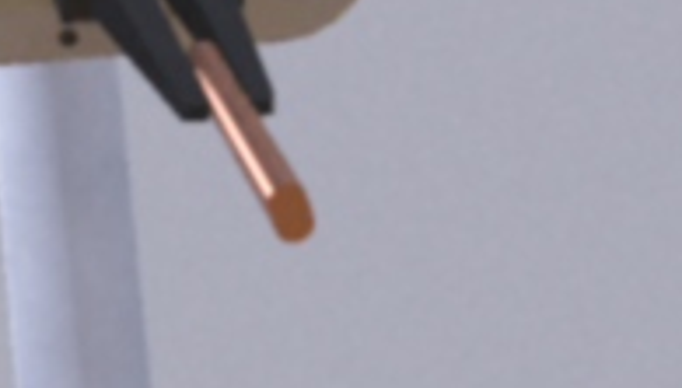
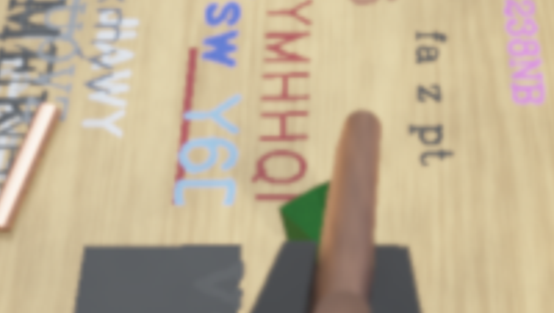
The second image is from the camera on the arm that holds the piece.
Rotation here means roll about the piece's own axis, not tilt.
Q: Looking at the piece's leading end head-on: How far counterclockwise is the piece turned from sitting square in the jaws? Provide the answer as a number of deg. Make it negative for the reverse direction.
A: 16
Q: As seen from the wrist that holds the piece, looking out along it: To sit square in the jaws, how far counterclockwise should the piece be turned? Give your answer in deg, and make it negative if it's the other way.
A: 16
